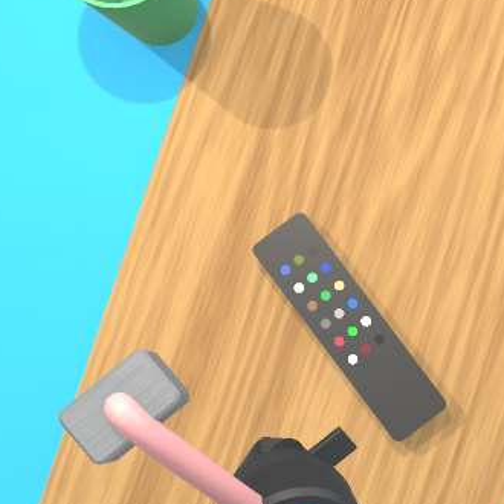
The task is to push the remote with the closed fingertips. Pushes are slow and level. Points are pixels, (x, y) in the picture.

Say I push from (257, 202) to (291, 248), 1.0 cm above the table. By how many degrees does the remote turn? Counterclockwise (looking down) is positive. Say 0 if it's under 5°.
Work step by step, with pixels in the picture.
In the picture, it goes mostly down.
The center of mass is at (350, 327).
The push's line passes through the center of mass.
Pushing down, through the center of mass, slides it with almost no turn.
Answer: 0
